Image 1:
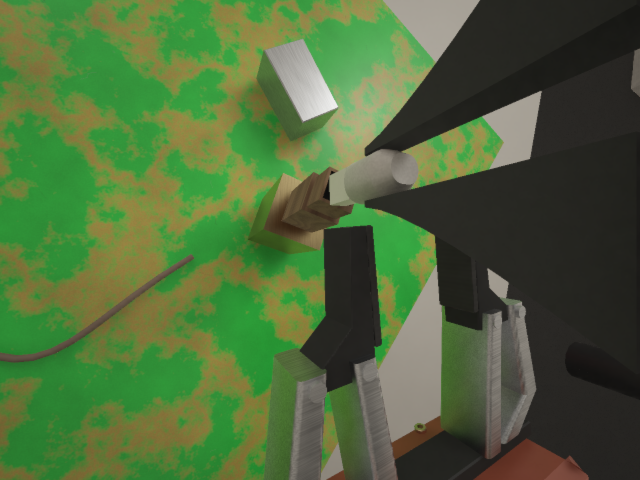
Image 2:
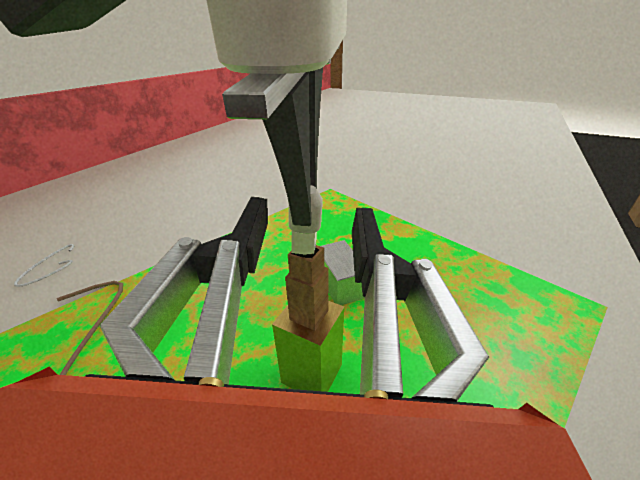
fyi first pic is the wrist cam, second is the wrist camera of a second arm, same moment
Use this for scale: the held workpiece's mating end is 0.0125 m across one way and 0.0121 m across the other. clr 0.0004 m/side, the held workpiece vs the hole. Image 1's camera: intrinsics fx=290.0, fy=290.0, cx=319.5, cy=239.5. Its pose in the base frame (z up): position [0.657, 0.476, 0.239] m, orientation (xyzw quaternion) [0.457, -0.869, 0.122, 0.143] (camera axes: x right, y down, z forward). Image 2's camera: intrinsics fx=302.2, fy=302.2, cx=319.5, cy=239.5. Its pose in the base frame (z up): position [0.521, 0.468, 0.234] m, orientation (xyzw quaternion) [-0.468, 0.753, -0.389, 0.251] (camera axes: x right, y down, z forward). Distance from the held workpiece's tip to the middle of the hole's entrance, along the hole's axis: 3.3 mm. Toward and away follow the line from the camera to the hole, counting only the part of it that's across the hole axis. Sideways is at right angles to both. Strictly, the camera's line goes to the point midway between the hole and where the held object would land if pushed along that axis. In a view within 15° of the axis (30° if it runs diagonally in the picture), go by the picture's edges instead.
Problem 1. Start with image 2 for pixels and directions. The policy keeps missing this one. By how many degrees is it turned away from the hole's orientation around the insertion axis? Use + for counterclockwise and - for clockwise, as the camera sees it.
20°

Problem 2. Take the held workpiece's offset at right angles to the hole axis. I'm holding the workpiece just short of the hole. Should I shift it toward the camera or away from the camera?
I should shift it away from the camera.

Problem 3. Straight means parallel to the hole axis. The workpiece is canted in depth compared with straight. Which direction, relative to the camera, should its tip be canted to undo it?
Toward the camera

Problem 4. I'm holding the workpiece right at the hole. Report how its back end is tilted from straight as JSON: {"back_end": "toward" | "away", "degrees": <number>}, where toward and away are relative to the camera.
{"back_end": "toward", "degrees": 4}
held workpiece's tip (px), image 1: (342, 191)
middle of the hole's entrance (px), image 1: (340, 190)
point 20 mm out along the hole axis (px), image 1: (363, 177)
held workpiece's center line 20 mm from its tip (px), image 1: (370, 181)
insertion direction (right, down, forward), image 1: [-0.36, 0.08, 0.93]
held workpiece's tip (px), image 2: (304, 247)
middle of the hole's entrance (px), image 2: (306, 250)
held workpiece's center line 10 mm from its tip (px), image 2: (304, 233)
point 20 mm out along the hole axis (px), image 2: (304, 221)
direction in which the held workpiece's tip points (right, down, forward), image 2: [-0.05, 0.79, 0.62]
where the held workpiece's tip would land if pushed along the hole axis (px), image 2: (304, 252)
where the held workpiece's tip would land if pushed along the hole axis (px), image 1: (339, 193)
